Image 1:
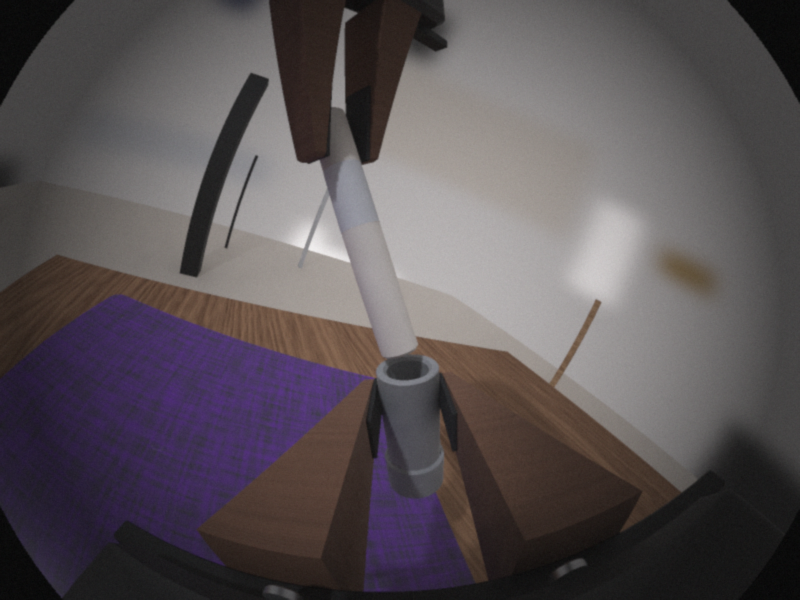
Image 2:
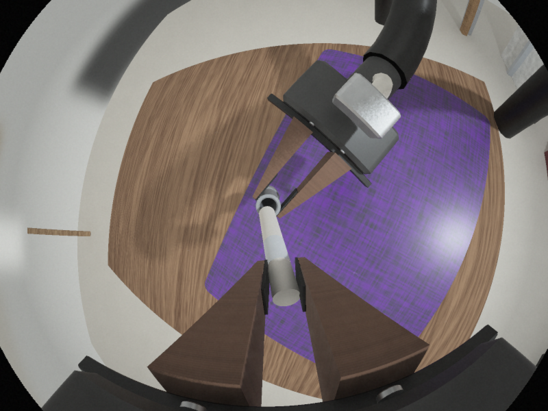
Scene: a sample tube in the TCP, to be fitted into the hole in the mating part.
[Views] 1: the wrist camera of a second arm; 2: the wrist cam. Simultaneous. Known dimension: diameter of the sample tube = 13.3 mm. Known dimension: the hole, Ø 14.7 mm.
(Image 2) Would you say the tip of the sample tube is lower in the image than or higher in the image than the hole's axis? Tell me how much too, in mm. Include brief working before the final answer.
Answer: Leading end at (266, 212), hole at (268, 206)
Gap along the axis ≈ 4.2 mm
Pushed straight in, it lands at (266, 211)
Its miss has a component of 5.3 px down in the image
Scale that way ≈ 1.13 px/mm
Offset = 5.3 / 1.13 = 4.7 mm
Answer: 4.7 mm lower

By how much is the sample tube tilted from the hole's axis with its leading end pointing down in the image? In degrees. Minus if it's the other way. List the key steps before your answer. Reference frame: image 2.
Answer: Leading end at (266, 212)
50 mm back along its center line: (275, 248)
If it were straight, that would be at (266, 233)
The difference has a component of 16.7 px down in the image
At about 1.53 px/mm, that's 16.7 / 1.53 = 10.9 mm
Its back end leans asin(10.9 / 50) = 13° that way, so its leading end points up in the image
Answer: -13

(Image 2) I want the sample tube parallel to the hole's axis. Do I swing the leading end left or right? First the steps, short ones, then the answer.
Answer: Leading end at (266, 212)
50 mm back along its center line: (275, 248)
If it were straight, that would be at (266, 233)
The difference has a component of 8.4 px right
At about 1.66 px/mm, that's 8.4 / 1.66 = 5.1 mm
Its back end leans asin(5.1 / 50) = 6° that way, so its leading end points left
Answer: right
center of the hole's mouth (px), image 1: (407, 367)
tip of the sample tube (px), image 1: (400, 351)
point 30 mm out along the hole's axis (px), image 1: (400, 280)
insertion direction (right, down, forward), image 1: [0.08, 0.96, 0.28]
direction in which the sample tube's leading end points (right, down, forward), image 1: [0.30, 0.94, 0.17]
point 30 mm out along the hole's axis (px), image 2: (268, 215)
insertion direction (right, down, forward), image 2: [-0.04, -0.22, 0.97]
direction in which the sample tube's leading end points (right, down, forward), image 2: [-0.14, -0.43, 0.89]
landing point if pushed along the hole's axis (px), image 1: (401, 362)

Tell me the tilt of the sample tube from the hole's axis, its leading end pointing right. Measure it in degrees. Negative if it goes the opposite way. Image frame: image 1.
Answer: 12

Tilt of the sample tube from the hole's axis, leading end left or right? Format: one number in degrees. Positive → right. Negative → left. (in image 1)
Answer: 12

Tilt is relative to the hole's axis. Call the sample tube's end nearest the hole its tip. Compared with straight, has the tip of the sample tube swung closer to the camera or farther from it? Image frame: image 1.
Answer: closer
